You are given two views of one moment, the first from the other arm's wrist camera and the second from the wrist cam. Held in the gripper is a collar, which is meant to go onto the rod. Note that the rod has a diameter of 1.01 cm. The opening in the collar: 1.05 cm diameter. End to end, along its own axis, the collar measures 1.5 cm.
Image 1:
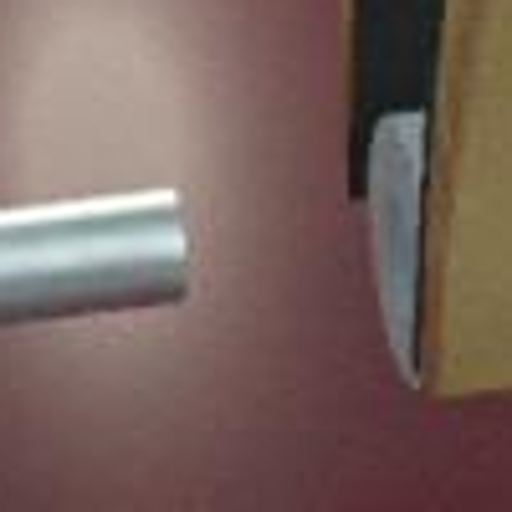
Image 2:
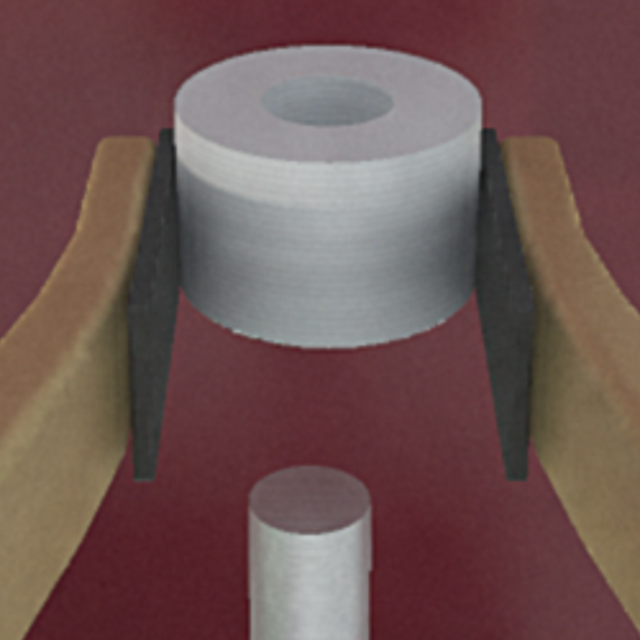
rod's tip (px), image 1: [177, 245]
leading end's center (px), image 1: [398, 253]
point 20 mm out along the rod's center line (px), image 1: [403, 215]
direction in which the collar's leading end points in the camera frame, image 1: [-0.99, 0.13, -0.03]
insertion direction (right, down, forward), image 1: [-0.99, 0.13, -0.03]
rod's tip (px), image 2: [309, 499]
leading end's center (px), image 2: [327, 275]
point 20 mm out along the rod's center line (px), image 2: [309, 284]
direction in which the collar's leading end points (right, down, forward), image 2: [0.00, 0.94, 0.34]
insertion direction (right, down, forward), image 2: [0.00, 0.94, 0.34]
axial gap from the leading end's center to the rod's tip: 19.3 mm
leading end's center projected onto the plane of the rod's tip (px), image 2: [327, 479]
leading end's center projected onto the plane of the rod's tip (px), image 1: [181, 281]

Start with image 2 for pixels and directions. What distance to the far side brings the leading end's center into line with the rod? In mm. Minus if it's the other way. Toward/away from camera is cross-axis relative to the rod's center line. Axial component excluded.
-2.9

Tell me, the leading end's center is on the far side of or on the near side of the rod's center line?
far side
